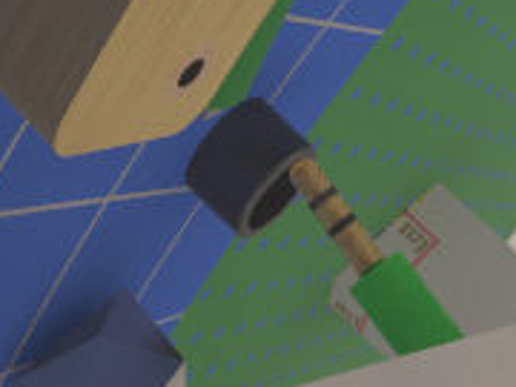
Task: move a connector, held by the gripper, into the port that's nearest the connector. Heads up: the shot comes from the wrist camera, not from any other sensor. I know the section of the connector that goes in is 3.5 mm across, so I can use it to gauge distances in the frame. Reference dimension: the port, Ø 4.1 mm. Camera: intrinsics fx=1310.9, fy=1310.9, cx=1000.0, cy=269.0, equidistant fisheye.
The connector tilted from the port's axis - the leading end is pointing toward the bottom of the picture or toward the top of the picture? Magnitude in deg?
11° up
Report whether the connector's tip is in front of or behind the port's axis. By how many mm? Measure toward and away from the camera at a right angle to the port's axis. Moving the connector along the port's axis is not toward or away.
0.6 mm in front
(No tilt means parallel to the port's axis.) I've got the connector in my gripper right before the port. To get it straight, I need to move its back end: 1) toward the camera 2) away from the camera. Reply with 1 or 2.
1
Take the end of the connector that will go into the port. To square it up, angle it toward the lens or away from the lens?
Away from the lens
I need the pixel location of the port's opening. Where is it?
[190, 72]
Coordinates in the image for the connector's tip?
[299, 164]
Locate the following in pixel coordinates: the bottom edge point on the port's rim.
[178, 87]
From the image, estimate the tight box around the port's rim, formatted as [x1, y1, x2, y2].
[177, 58, 204, 87]
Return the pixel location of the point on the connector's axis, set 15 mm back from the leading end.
[380, 277]
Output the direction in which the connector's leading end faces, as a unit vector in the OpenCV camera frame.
[-0.57, -0.79, -0.21]
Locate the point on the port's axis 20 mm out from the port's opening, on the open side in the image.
[313, 191]
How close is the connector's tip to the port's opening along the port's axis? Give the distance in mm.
16.9 mm
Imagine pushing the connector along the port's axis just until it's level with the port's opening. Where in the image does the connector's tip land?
[195, 63]
